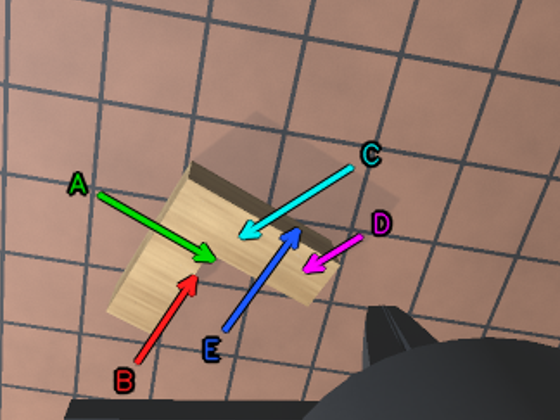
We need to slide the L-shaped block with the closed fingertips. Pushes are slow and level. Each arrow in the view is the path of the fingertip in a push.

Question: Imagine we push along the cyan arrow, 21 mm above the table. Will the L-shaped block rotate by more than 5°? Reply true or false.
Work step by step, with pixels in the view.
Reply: The push goes from [350, 167] to [242, 236].
In the view, it goes mostly left.
The center of mass is at [213, 248]. Projected to the push's height, it's at [213, 253].
The push's line passes through the center of mass.
Pushing left, through the center of mass, slides it with almost no turn.
Answer: false
